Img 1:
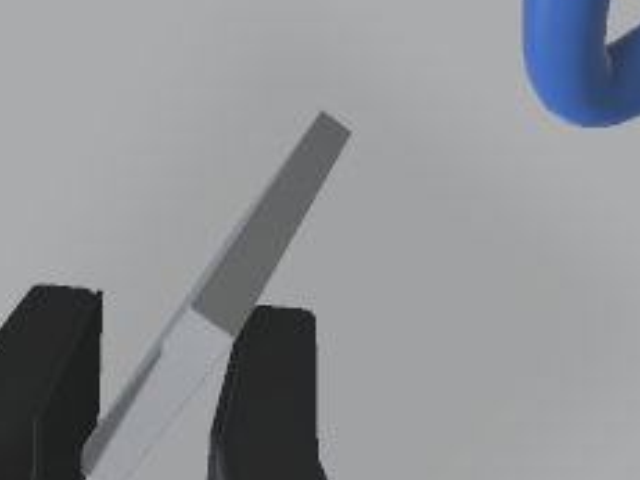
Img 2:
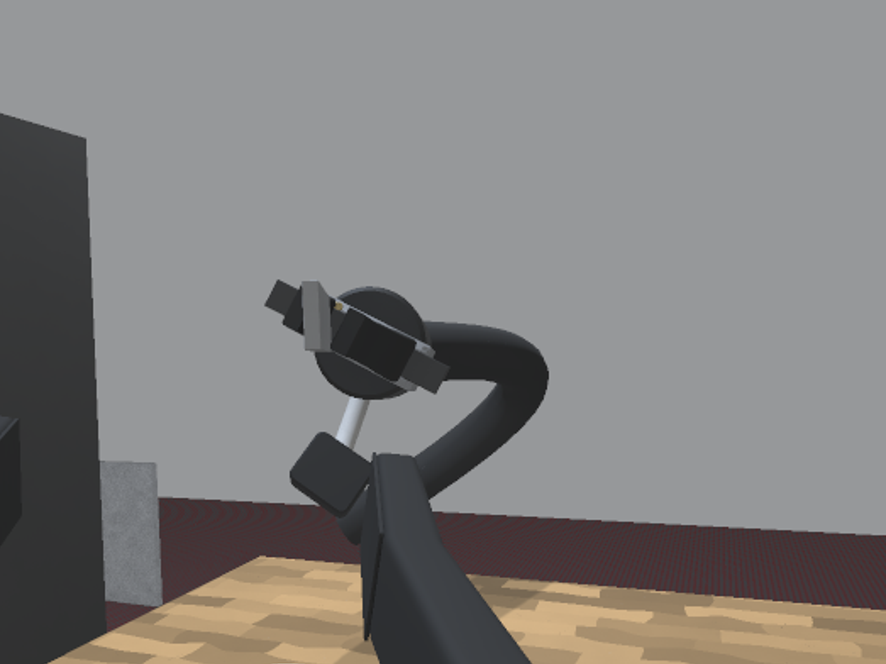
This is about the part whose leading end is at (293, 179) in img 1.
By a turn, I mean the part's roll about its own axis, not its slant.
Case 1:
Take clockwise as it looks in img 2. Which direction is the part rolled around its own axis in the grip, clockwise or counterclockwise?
counterclockwise

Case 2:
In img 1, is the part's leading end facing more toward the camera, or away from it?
away

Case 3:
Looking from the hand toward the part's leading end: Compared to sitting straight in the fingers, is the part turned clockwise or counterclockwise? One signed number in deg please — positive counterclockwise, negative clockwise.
-30

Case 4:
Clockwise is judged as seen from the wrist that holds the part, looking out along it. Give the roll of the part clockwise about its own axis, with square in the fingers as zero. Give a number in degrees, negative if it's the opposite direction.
30
